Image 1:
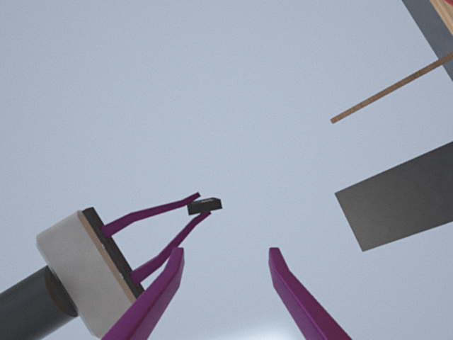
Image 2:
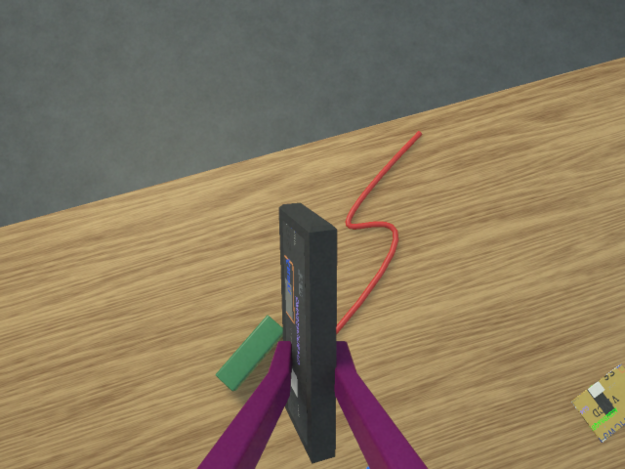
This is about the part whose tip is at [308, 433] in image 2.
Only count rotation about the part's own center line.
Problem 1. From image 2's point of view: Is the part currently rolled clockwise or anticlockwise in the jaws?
Anticlockwise

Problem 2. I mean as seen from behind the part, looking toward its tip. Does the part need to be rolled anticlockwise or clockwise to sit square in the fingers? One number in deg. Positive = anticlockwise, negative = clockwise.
-20.5

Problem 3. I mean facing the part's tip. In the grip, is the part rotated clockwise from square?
Yes
